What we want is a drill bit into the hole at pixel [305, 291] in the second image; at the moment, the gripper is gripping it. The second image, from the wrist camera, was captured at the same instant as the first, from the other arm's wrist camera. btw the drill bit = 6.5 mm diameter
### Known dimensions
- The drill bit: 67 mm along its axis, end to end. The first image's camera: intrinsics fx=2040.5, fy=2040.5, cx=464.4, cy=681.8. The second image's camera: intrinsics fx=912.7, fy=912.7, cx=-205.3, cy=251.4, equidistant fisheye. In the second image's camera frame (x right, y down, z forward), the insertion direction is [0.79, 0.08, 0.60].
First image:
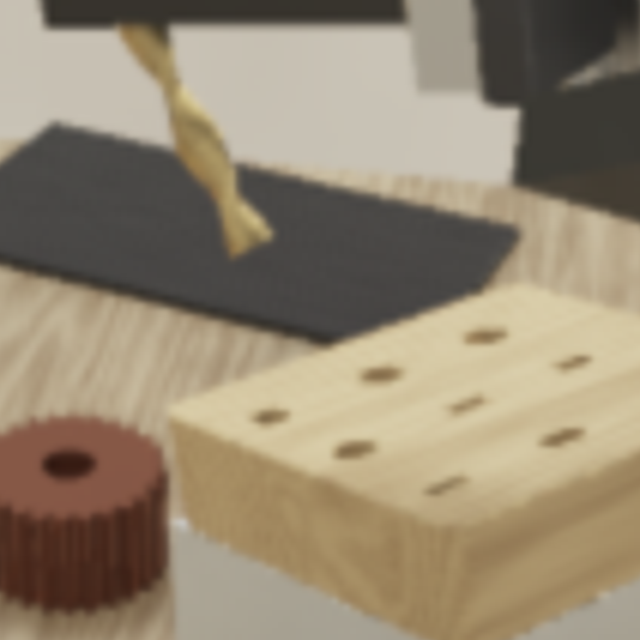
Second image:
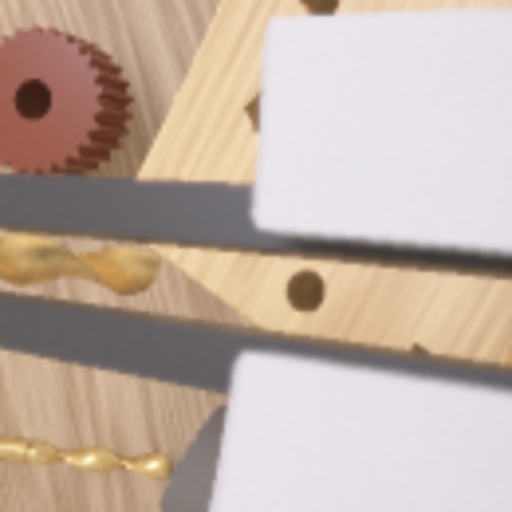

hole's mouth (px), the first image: (354, 449)
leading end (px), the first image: (251, 245)
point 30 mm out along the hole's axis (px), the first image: (327, 243)
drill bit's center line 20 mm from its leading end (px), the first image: (183, 109)
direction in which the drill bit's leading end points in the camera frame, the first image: [0.42, 0.85, 0.31]
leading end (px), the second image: (149, 274)
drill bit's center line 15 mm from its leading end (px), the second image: (58, 264)
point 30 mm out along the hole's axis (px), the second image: (225, 280)
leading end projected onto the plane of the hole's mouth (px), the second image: (238, 285)
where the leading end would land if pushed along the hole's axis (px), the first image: (280, 443)
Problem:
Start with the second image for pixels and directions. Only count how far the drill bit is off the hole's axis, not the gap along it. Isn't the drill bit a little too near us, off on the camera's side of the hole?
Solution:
No
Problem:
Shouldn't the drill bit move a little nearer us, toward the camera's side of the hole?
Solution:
Yes
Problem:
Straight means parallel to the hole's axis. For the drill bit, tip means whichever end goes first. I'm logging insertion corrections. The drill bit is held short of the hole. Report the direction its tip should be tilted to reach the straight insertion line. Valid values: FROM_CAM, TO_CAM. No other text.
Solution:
FROM_CAM
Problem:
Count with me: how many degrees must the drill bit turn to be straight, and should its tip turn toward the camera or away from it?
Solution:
21 degrees, away from the camera.
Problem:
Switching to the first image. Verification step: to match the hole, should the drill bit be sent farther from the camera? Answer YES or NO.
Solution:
NO
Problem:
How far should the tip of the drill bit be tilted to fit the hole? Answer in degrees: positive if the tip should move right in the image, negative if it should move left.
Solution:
-19°
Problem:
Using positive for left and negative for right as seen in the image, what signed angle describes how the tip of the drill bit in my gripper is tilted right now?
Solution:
-19°
